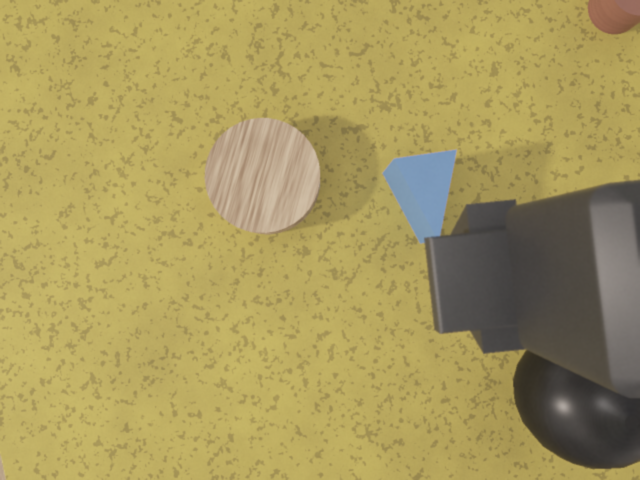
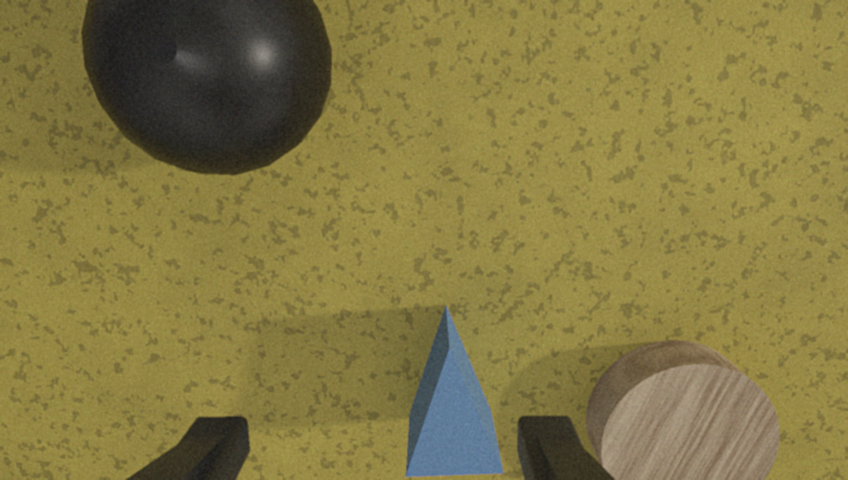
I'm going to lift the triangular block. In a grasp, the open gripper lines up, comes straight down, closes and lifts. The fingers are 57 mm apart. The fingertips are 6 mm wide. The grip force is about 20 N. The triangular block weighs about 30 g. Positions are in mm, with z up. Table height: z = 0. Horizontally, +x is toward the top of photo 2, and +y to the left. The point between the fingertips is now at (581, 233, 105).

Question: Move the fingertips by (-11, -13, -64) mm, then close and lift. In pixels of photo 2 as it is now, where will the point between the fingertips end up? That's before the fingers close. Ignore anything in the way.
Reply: (440, 355)

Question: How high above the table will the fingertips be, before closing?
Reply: 41 mm

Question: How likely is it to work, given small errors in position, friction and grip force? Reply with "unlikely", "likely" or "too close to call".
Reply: too close to call

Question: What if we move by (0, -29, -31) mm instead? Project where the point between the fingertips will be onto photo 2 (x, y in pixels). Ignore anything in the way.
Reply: (501, 369)

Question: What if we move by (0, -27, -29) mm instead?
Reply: (494, 373)
